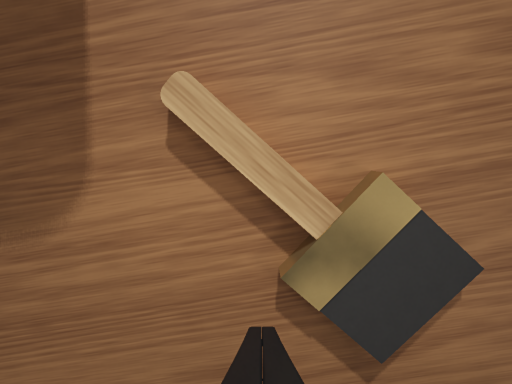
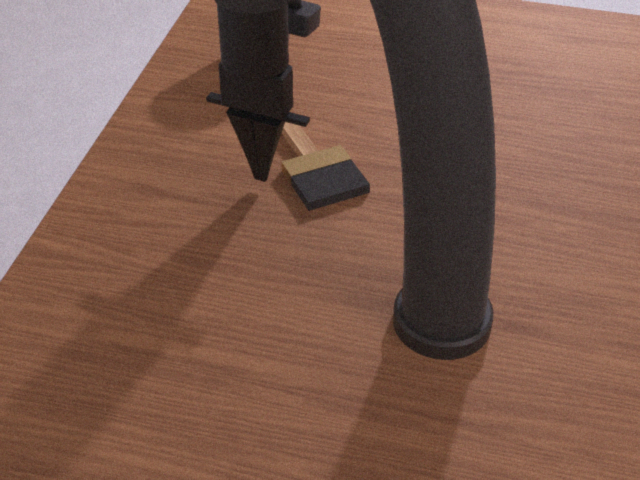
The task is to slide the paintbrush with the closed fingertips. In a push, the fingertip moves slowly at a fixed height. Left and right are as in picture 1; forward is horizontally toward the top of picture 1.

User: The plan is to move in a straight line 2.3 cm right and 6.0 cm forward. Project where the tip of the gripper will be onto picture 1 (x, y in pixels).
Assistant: (308, 219)

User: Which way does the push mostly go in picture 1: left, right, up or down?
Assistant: up

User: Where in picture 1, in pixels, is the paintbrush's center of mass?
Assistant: (338, 233)

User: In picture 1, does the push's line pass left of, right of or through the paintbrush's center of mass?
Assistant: Left of it

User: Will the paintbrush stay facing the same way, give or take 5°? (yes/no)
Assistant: no

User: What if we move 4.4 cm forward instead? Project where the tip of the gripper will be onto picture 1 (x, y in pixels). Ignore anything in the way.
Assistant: (262, 249)

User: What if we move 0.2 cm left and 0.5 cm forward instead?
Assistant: (257, 320)
